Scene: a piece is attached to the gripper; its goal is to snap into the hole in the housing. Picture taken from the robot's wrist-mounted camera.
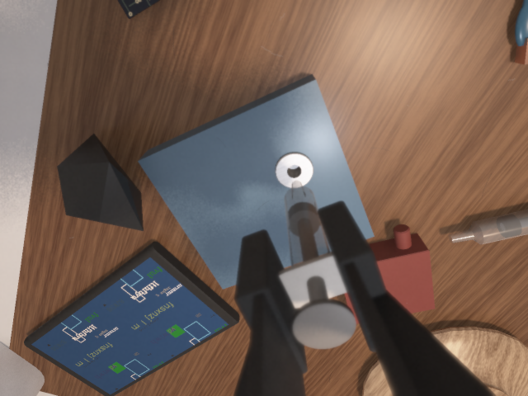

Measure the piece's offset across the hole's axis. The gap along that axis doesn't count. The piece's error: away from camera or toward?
Away from the camera.
